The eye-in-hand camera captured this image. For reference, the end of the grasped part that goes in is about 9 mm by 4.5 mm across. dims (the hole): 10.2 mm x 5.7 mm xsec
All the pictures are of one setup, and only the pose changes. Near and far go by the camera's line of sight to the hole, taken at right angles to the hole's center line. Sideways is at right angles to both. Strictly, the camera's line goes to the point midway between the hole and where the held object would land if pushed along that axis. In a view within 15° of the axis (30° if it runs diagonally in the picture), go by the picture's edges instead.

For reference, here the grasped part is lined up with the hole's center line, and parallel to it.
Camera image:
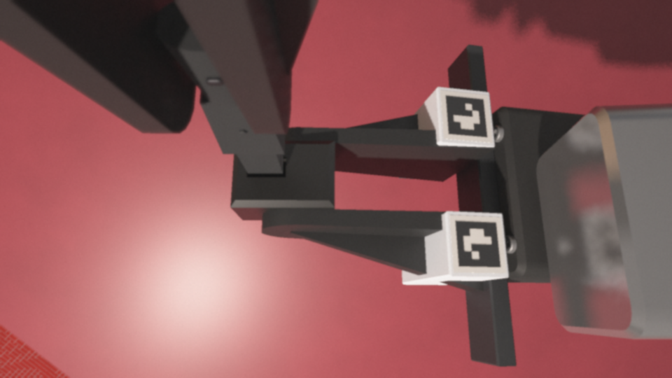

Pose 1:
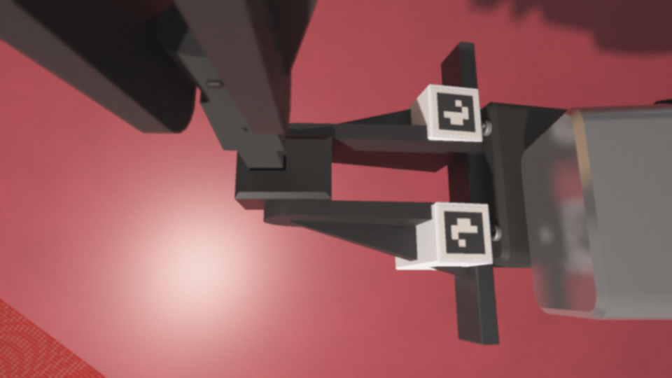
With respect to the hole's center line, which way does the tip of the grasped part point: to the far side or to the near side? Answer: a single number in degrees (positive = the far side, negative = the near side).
0
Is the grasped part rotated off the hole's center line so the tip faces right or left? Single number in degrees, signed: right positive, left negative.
0
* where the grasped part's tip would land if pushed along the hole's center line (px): [270, 169]
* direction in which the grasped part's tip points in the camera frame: [-0.01, 0.23, 0.97]

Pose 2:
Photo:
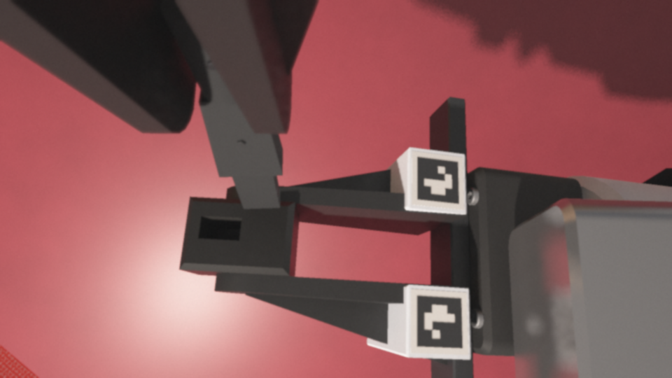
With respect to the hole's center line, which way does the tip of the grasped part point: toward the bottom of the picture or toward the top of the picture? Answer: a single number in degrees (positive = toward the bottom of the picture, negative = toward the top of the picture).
+14
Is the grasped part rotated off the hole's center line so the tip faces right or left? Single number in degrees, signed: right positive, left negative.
0
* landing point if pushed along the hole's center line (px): [262, 201]
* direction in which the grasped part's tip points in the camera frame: [-0.02, 0.49, 0.87]

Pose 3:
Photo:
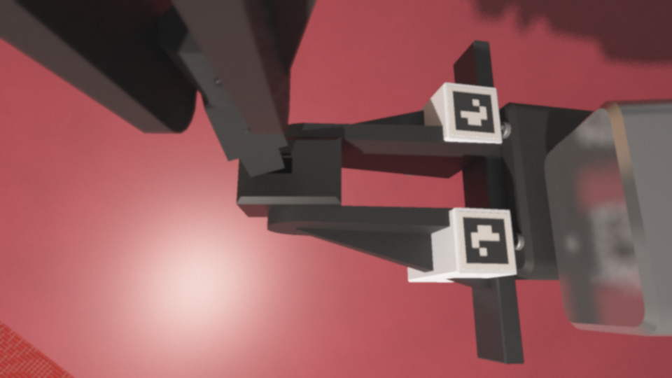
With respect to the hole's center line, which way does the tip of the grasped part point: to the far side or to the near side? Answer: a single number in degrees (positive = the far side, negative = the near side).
0
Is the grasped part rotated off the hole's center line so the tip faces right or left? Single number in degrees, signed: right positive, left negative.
0
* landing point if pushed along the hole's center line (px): [266, 165]
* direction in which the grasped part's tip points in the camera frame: [-0.01, 0.27, 0.96]

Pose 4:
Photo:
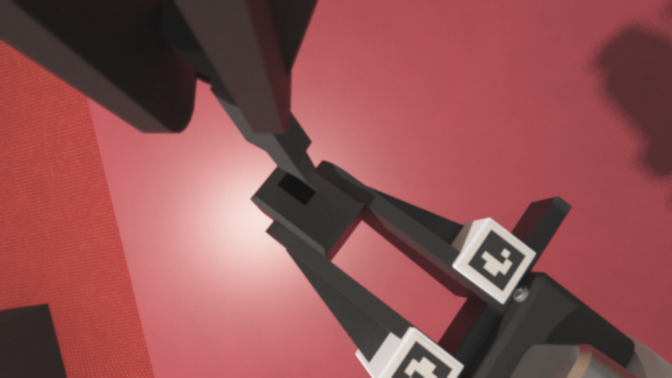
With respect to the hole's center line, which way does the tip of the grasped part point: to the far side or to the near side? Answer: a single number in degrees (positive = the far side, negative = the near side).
-3
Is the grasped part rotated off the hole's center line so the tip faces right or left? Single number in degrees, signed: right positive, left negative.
+5
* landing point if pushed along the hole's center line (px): [302, 179]
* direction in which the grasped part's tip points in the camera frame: [0.15, 0.28, 0.95]

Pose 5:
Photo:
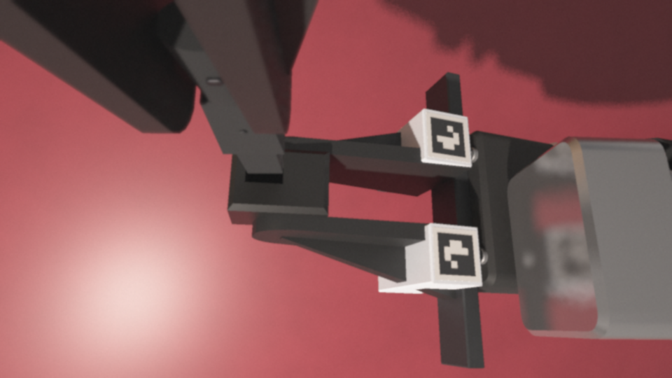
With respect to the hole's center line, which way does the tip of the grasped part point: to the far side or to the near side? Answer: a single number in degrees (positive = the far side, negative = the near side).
+1
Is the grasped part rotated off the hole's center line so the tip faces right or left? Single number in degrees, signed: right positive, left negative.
+8
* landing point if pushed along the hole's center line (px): [265, 172]
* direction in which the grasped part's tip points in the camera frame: [-0.01, 0.27, 0.96]

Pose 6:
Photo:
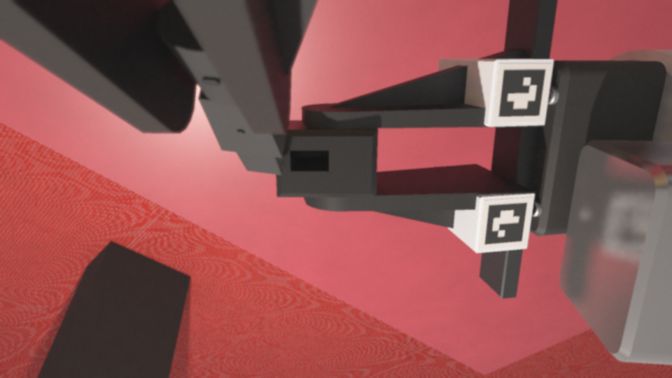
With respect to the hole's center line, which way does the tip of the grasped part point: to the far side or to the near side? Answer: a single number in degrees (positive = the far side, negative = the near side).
+30
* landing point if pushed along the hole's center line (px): [266, 164]
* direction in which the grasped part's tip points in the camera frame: [-0.01, 0.27, 0.96]

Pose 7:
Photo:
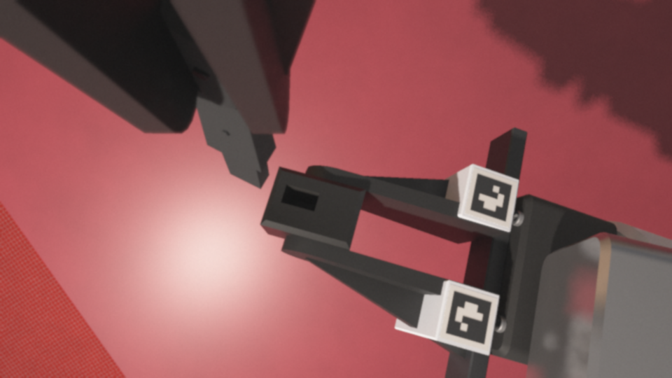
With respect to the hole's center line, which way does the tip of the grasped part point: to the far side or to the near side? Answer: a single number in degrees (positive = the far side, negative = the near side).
-2
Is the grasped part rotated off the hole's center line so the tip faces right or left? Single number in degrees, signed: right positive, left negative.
-5
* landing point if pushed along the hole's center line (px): [259, 191]
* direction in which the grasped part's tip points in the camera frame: [-0.09, 0.33, 0.94]
